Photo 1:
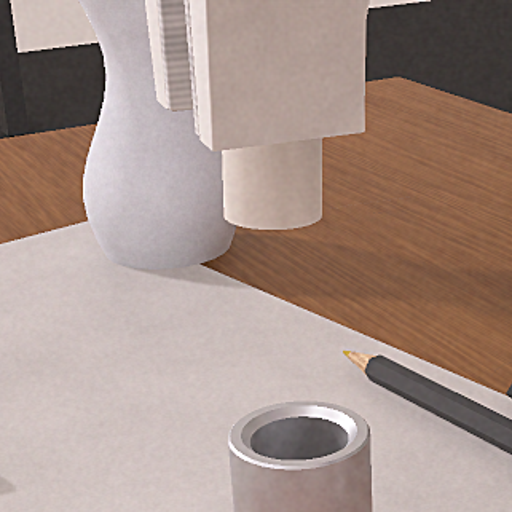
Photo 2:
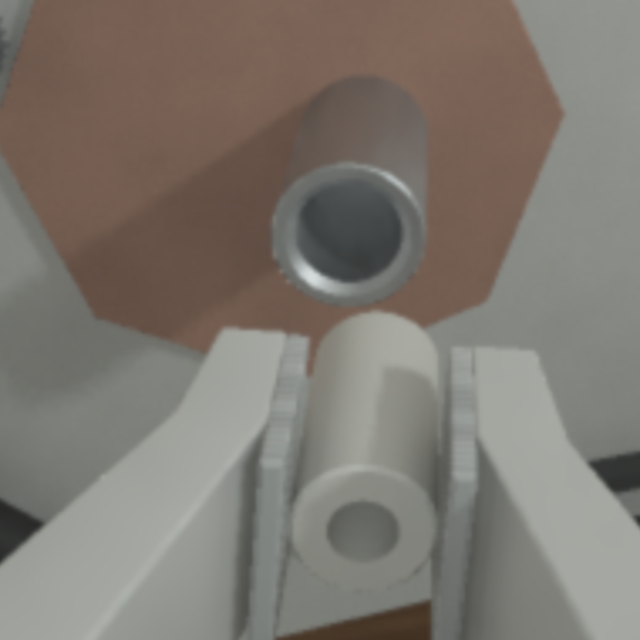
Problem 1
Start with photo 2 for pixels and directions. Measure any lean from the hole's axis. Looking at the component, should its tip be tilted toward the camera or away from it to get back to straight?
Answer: away
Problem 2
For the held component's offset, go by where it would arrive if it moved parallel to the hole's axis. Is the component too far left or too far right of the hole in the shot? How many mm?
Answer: Right, 5.8 mm
